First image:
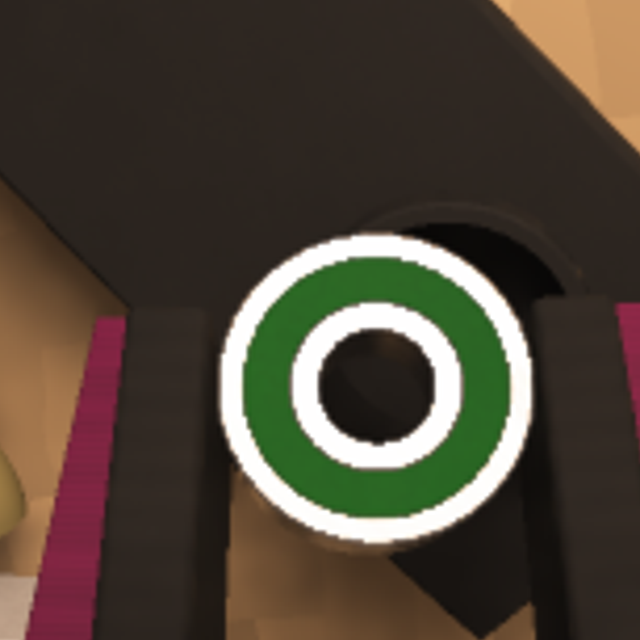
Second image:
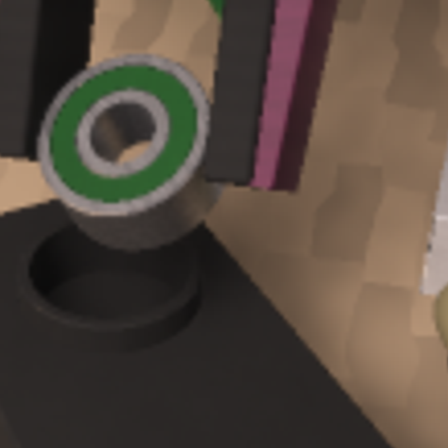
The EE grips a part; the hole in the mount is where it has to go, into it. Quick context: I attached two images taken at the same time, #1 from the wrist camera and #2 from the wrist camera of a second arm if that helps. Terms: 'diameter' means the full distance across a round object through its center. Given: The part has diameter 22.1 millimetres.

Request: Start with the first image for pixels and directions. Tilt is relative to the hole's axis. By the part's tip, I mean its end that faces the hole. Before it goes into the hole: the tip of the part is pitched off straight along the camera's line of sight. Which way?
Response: Away from the lens
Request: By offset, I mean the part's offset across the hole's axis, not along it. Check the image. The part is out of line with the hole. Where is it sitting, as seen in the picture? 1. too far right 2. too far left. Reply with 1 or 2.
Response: 2
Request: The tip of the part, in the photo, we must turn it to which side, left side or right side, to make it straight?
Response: right
